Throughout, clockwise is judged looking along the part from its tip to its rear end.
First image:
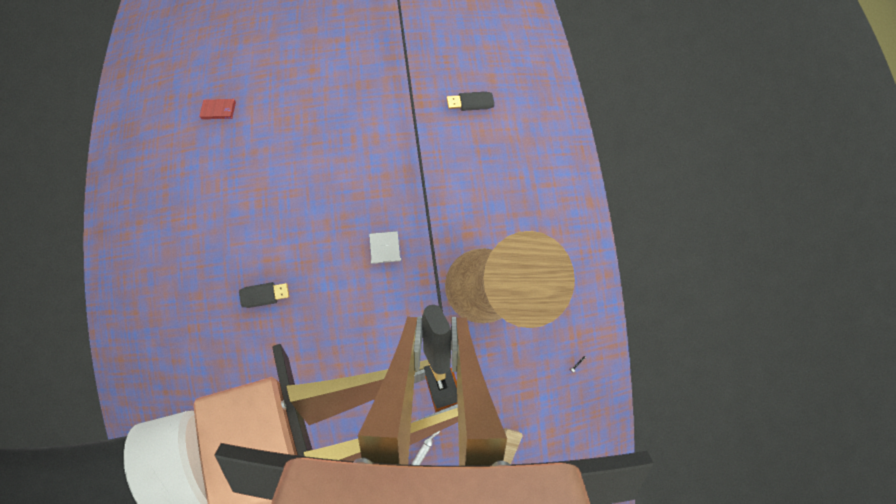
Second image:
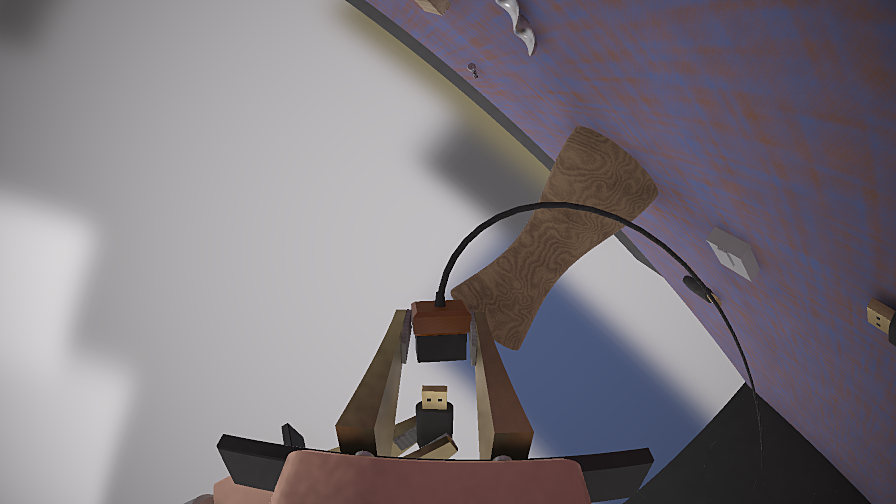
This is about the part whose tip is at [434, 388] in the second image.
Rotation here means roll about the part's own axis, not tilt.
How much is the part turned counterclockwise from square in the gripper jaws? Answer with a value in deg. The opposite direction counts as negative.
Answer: -24
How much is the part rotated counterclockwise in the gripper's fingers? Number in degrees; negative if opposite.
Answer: -24
